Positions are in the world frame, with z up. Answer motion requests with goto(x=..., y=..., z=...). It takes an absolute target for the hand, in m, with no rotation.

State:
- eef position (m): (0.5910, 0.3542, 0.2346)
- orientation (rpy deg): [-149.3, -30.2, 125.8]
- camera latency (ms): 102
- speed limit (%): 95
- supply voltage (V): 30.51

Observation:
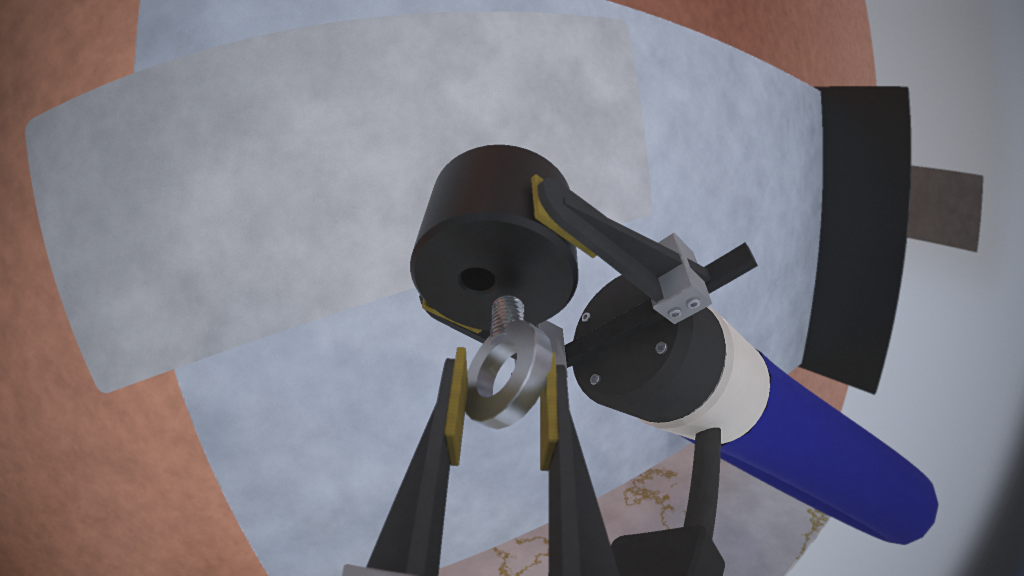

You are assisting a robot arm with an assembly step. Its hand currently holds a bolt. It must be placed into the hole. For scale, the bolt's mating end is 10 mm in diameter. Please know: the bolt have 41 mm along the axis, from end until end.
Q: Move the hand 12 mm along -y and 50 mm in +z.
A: goto(x=0.5910, y=0.3422, z=0.2846)
